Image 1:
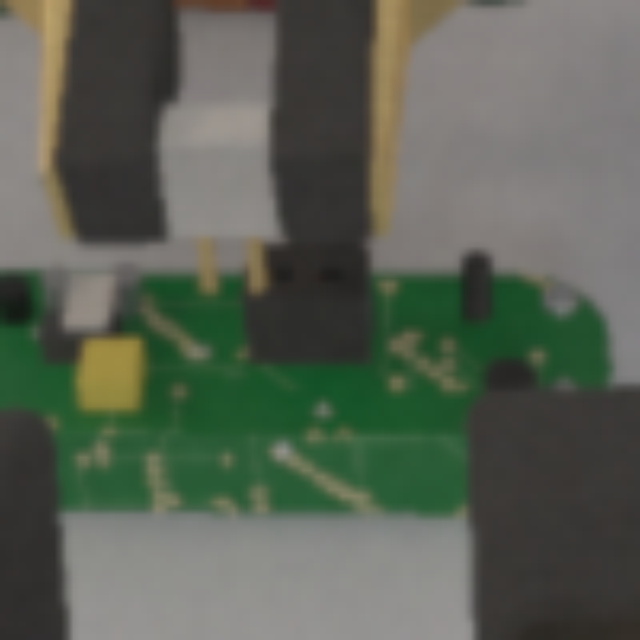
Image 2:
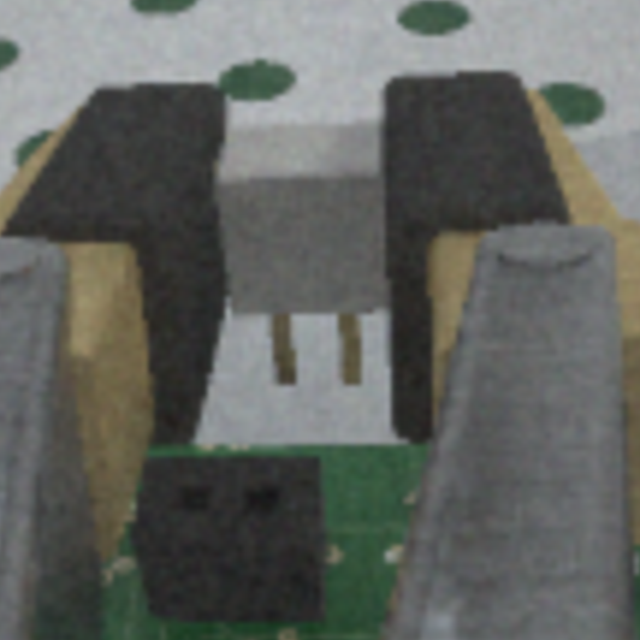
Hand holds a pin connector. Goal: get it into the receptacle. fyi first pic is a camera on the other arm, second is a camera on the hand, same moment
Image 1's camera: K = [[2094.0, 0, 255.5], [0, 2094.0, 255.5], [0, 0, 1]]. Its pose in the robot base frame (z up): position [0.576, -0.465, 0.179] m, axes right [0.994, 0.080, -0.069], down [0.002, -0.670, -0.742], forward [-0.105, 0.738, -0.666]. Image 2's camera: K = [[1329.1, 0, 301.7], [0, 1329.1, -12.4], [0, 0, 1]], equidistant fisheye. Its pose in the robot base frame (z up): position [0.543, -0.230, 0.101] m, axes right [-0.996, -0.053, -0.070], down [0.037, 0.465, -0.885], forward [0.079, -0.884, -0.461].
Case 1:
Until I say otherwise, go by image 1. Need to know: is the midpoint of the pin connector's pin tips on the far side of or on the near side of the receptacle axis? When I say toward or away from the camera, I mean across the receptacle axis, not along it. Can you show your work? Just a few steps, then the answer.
Image 1: tip at [233, 285], receptacle at [306, 271]
Image 2: tip at [319, 378], receptacle at [227, 499]
Let g be the gap along the axis, d the offset away from image 1's camera, and s the offset to the right in image 1
s ≈ -8.0 mm
In image 1 it looks -0.9 mm out along the axis: 0.74 g + 0.67 d + 0.02 s = -0.9
In image 2 it looks 8.1 mm out along the axis: 0.66 g - 0.75 d + 0.06 s = 8.1
Solving: g = 5.2 mm, d = -6.9 mm
=> Near side

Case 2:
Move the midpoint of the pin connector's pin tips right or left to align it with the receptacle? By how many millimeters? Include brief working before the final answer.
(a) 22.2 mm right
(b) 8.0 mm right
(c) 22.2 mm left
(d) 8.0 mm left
Tip at [233, 285], receptacle at [306, 271]
Gap along the axis ≈ 5.2 mm
Pushed straight in, it lands at [237, 320]
Its miss has a component of 73.0 px left
Scale that way ≈ 9.18 px/mm
Offset = 73.0 / 9.18 = 8.0 mm
=> b

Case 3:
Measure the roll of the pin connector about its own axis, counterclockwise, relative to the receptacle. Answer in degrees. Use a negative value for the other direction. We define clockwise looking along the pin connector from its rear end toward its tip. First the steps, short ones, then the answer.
Across its tip, its midline runs from [202, 285] to [264, 284]
Matched to the receptacle, that would run from [202, 285] to [264, 285]
So it's rolled about 1° counterclockwise
=> 1
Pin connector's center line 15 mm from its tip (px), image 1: [222, 175]
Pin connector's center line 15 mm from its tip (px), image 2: [307, 227]
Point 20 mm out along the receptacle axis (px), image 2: [195, 303]
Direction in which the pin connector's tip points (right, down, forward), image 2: [0.07, 0.88, 0.47]
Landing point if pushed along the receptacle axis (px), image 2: [323, 424]
